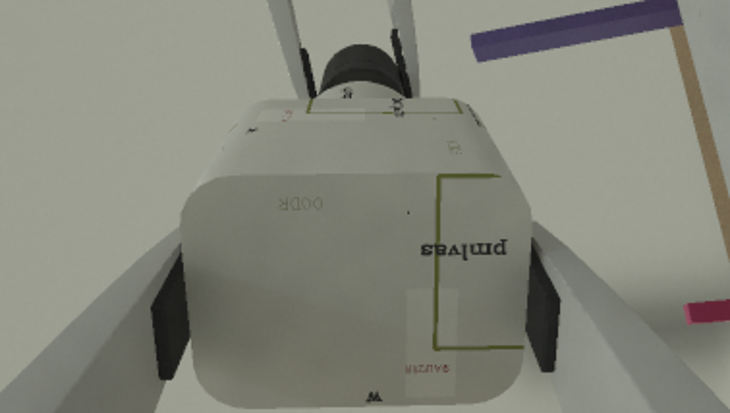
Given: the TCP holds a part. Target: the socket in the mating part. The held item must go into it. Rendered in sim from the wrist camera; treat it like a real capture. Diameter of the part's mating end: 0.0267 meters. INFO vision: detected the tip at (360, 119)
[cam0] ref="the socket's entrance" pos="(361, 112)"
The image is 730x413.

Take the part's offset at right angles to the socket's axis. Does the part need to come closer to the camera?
No.
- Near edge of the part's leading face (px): (361, 84)
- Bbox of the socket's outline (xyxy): [319, 71, 402, 150]
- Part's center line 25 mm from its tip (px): (360, 146)
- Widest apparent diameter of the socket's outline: 83 px
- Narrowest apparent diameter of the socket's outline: 79 px
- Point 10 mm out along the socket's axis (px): (360, 120)
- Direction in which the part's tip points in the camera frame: [-0.03, -0.29, 0.96]
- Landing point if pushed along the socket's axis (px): (361, 100)
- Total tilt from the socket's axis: 0 deg
